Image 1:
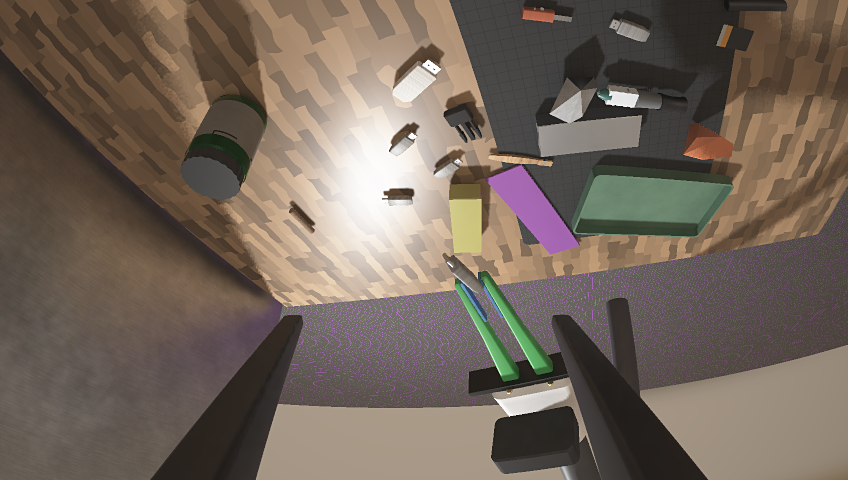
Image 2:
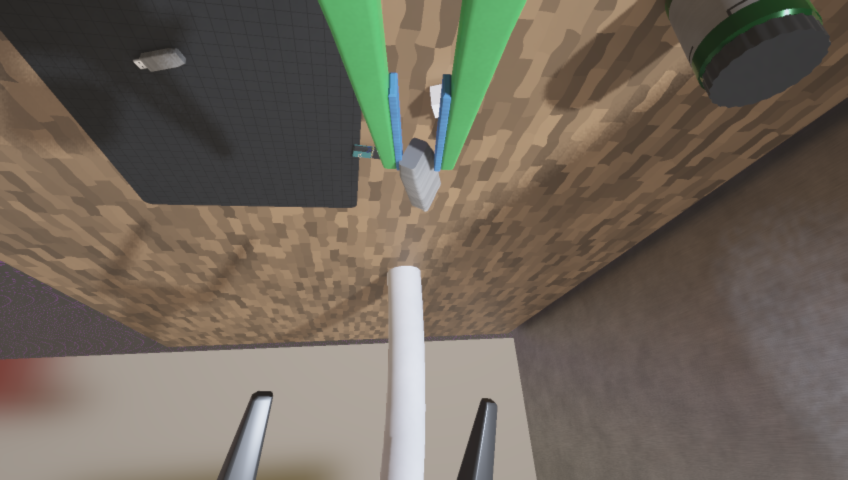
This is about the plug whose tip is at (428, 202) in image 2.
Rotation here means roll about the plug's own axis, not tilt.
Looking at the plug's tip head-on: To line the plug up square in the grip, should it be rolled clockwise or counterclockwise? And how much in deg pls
25.9° clockwise
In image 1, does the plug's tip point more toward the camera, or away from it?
Toward
